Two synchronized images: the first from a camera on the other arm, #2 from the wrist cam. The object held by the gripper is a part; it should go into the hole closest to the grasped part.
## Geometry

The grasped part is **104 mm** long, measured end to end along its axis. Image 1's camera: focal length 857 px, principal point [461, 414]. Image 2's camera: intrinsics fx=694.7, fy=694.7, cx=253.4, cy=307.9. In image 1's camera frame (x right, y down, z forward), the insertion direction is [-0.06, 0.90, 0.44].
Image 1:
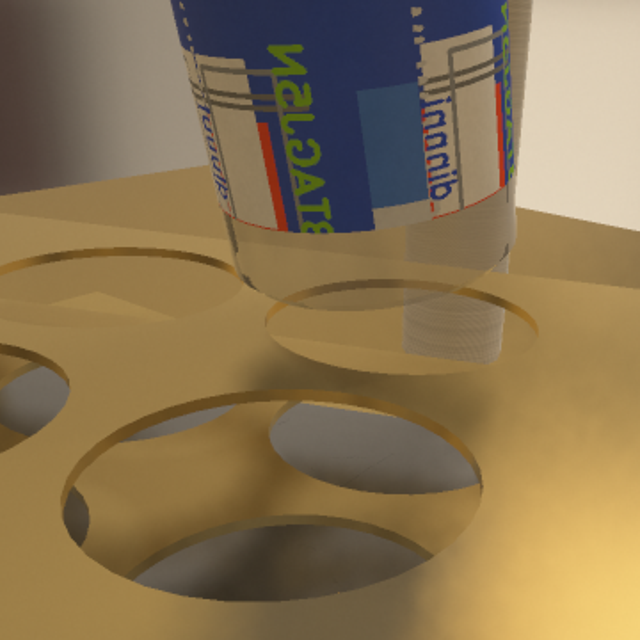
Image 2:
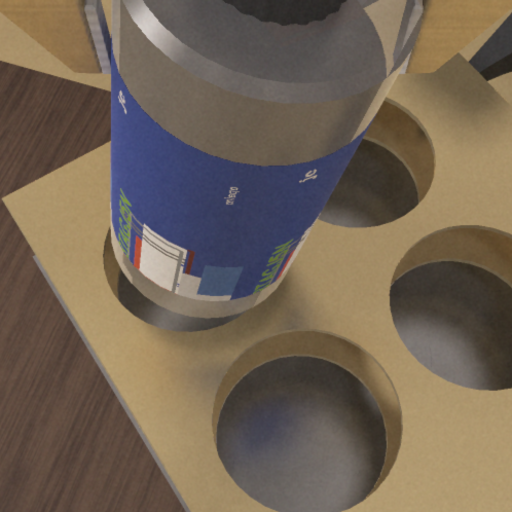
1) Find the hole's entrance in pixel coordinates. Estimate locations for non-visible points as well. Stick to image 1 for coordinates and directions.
[403, 320]
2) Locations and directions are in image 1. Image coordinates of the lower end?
[377, 252]
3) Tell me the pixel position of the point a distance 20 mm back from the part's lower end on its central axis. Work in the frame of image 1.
[362, 139]
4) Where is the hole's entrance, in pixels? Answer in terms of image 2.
[189, 250]
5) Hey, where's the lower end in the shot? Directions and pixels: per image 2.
[203, 235]
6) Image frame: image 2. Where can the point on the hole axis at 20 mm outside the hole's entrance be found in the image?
[183, 216]
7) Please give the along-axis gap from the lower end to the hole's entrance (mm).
13.2
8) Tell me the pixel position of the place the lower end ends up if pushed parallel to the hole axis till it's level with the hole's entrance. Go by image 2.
[206, 257]
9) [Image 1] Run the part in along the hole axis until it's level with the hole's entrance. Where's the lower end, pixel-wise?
[376, 322]
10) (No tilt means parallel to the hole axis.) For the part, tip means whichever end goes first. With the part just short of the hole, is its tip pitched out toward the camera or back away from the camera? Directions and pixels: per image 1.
Back away from the camera
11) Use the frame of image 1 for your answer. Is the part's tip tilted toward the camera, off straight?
No.
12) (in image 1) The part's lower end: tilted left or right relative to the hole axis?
right
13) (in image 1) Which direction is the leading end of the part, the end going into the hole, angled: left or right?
right
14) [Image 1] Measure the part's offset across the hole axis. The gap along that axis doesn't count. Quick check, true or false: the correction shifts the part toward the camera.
False
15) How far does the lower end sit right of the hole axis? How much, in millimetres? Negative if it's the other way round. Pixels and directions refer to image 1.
-5.1
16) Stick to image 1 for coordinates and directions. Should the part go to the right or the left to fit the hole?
It should go to the right.
